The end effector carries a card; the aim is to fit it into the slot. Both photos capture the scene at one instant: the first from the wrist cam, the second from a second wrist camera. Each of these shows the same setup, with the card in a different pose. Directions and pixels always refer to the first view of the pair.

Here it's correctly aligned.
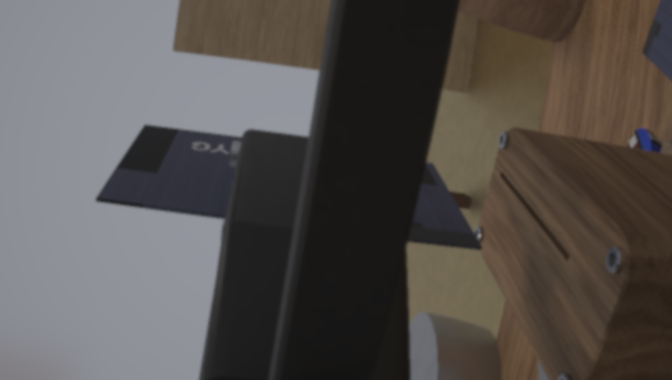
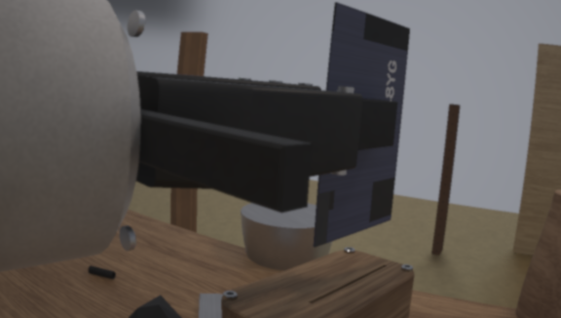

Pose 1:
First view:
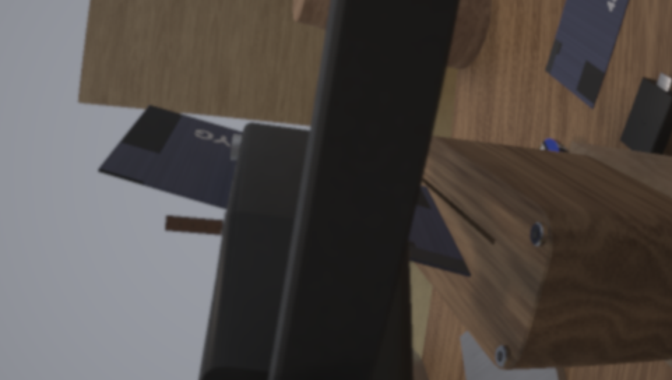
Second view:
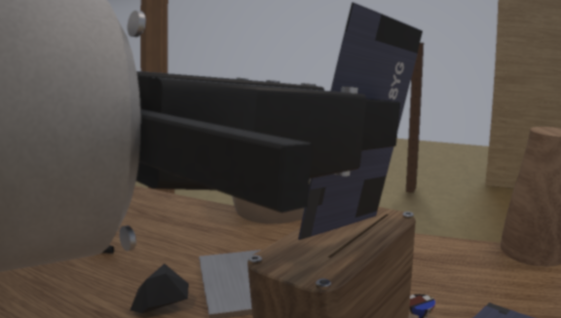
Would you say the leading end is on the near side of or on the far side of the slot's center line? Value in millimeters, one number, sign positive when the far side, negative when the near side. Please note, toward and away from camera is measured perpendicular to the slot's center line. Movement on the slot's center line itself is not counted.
-17.9
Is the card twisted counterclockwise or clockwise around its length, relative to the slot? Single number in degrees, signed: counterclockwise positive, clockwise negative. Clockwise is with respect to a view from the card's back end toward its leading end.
-5
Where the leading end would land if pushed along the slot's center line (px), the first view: [481, 228]

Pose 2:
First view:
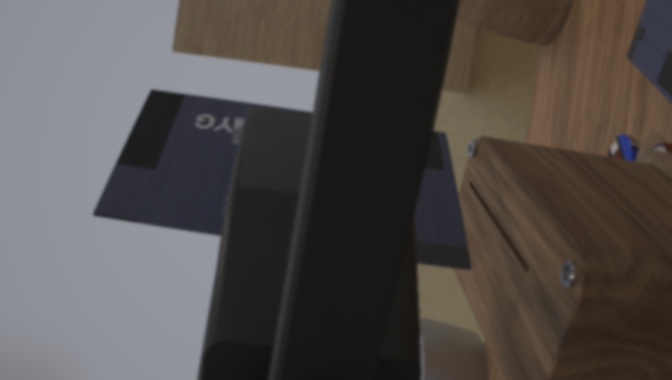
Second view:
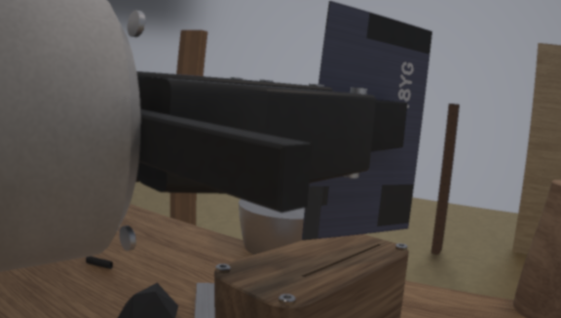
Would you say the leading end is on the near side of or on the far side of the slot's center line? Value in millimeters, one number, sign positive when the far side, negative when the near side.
-4.8
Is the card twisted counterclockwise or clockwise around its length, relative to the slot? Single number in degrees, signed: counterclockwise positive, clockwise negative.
-17
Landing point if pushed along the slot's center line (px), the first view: [504, 199]

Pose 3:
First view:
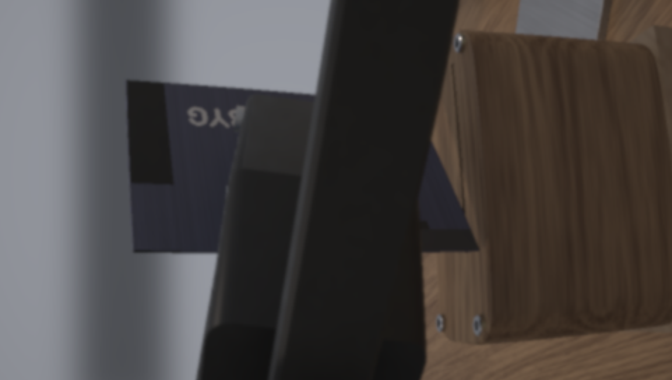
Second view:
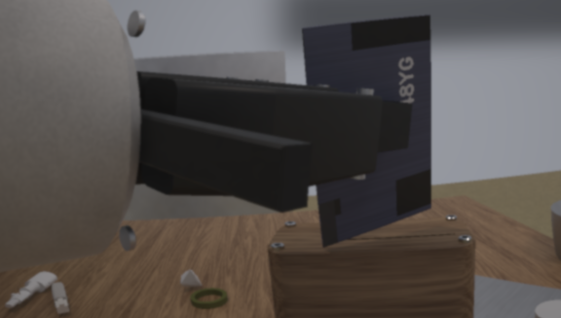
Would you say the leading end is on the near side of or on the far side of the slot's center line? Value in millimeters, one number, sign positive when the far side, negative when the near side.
-1.0
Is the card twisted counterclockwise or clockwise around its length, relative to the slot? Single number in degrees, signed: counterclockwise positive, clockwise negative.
30
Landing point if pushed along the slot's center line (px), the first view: [461, 171]

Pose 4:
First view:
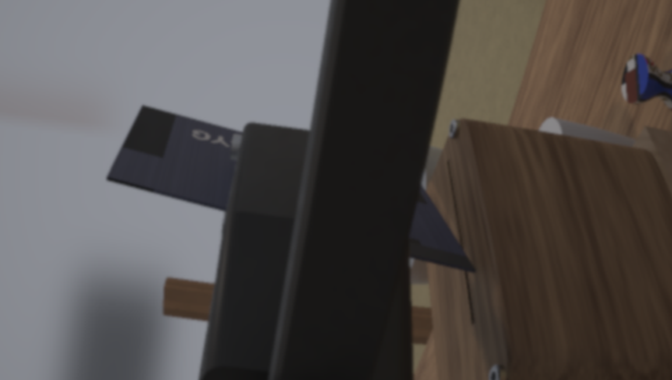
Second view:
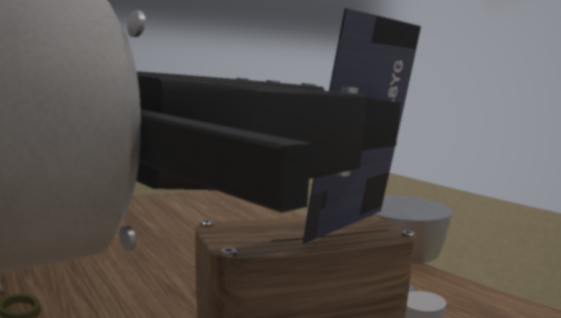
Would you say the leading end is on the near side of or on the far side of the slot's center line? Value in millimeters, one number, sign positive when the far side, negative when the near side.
7.9
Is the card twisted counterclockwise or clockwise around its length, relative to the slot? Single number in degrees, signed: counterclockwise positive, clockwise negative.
24
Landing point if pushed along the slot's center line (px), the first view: [452, 222]
